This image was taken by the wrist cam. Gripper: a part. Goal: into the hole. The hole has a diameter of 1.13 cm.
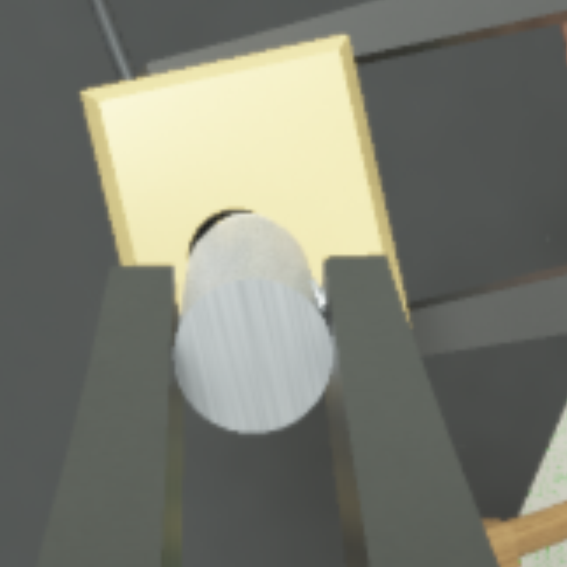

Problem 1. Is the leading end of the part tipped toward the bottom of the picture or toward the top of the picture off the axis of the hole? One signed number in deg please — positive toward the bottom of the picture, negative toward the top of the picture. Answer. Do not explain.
-10
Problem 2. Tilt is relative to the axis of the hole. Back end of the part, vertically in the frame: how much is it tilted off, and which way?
10°, down
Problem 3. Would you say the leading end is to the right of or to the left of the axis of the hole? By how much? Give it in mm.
0.5 mm left
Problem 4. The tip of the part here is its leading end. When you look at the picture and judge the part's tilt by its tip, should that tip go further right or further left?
The tip should go further left.
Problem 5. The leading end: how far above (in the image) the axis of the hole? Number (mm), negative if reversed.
0.0
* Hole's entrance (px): (236, 256)
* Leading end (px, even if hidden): (247, 258)
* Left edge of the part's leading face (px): (203, 257)
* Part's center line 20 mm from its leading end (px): (249, 296)
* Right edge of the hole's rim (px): (281, 256)
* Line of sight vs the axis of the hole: 4 deg
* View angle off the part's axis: 10 deg
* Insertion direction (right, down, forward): [-0.11, -0.09, 0.99]
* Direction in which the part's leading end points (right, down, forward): [-0.04, -0.25, 0.97]
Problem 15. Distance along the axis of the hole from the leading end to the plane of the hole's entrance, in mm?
Can't tell exactly when looking along the axis: about 15 to 34 mm. A side view would help.
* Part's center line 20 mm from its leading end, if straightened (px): (264, 260)
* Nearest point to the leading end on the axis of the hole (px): (251, 258)
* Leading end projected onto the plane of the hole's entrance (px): (232, 256)
